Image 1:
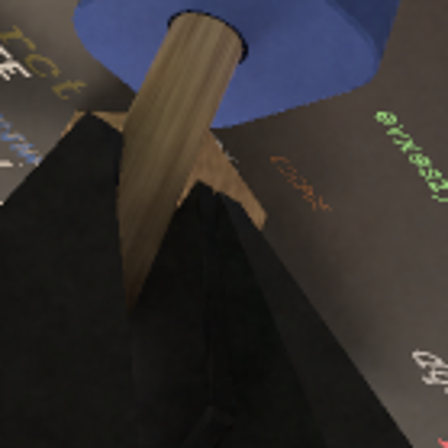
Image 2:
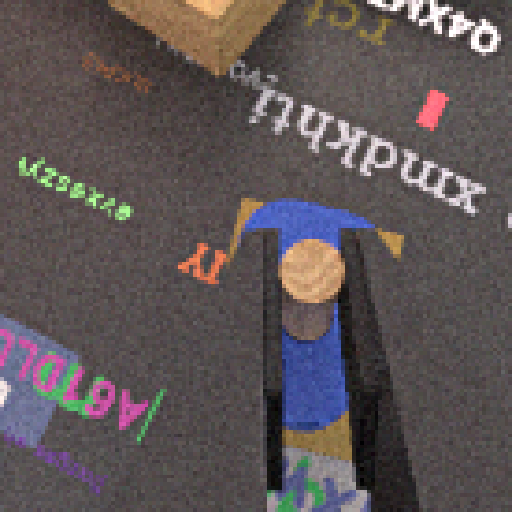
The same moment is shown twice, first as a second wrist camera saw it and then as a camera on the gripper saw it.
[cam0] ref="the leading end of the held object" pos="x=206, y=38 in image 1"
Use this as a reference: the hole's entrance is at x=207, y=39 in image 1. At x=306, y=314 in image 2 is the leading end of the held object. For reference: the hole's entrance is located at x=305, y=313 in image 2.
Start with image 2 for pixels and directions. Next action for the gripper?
It's lined up and straight, so guide it straight in.
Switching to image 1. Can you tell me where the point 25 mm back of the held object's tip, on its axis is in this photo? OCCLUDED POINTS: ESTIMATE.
x=120, y=227
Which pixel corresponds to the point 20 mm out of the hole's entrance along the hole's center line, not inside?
x=139, y=184
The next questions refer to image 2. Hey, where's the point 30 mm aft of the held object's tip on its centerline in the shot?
x=311, y=279
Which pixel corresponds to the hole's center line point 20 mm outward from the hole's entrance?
x=309, y=290
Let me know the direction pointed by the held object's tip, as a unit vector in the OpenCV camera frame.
[0.02, 0.15, 0.99]
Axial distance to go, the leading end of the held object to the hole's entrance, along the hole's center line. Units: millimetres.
0.2 mm
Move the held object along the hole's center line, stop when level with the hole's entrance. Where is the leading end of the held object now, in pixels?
x=306, y=315
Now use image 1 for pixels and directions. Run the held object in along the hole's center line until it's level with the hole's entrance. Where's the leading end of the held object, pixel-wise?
x=207, y=37
